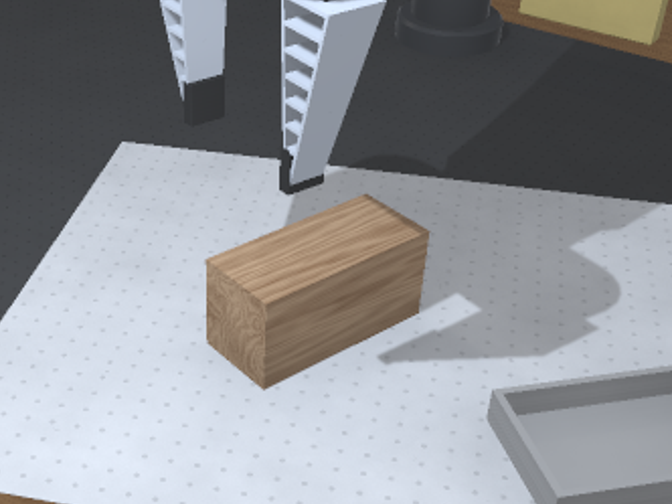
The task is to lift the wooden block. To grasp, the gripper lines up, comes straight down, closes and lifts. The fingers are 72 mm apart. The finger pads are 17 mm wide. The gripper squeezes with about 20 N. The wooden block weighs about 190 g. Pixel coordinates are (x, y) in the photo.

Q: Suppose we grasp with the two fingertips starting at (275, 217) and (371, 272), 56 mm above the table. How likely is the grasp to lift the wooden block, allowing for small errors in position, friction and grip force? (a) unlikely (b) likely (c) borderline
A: c
